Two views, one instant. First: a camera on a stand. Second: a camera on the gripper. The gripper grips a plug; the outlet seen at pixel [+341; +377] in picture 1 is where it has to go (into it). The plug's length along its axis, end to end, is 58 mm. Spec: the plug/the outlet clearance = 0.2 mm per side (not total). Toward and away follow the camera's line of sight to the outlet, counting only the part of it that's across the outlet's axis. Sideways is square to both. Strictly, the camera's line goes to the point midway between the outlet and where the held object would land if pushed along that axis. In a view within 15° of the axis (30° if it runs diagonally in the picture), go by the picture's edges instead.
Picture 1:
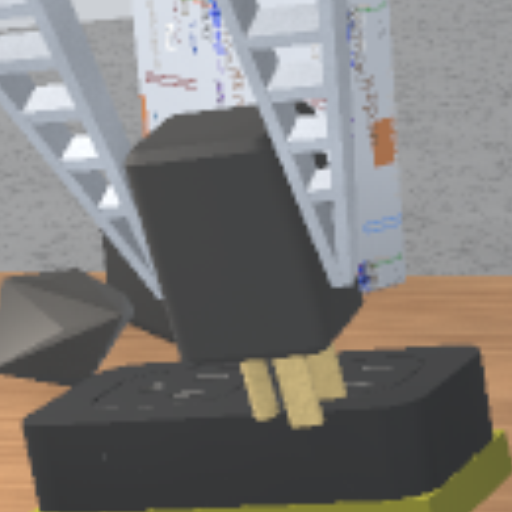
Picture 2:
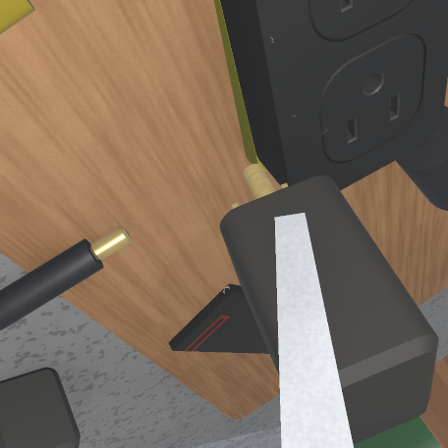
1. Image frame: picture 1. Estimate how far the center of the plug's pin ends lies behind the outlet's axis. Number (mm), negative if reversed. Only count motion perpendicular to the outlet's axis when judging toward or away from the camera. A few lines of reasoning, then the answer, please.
Picture 1: leading end at (295, 414), outlet at (341, 377)
Picture 2: leading end at (256, 187), outlet at (373, 103)
Let g be the gap along the axis, d the offset away from picture 1's camera, and s the offset to the right in picture 1
s ≈ -10.1 mm
In picture 1 it looks -5.4 mm out along the axis: 0.97 g + 0.23 d = -5.4
In picture 2 it looks 31.3 mm across the axis (down is positive): -0.99 d + 0.15 s = 31.3
Solving: g = 2.3 mm, d = -33.1 mm
=> -33.1
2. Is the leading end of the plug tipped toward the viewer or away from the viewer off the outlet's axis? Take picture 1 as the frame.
Away
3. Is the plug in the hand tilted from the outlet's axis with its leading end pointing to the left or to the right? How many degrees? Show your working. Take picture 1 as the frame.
Leading end at (295, 414)
50 mm back along its center line: (227, 165)
If it were straight, that would be at (249, 153)
The difference has a component of 23.7 px to the left
At about 5.43 px/mm, that's 23.7 / 5.43 = 4.4 mm
Its back end leans asin(4.4 / 50) = 5° that way, so its leading end points to the right
=> Right, 5 degrees
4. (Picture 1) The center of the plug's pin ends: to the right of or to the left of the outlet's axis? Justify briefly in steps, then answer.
Leading end at (295, 414), outlet at (341, 377)
Gap along the axis ≈ 2.2 mm
Pushed straight in, it lands at (297, 424)
Its miss has a component of 51.0 px to the left
Scale that way ≈ 5.07 px/mm
Offset = 51.0 / 5.07 = 10.1 mm
=> Left
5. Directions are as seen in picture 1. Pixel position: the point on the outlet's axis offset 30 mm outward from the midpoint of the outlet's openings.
(316, 231)
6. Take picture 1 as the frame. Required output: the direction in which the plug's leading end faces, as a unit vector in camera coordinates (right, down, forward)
[0.20, 0.85, 0.48]
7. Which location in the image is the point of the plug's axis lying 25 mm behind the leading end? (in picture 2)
(298, 266)
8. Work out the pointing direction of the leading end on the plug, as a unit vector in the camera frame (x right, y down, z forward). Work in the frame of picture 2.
[-0.31, -0.69, 0.65]
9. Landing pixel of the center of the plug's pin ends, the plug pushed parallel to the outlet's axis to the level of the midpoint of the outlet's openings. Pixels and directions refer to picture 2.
(252, 181)
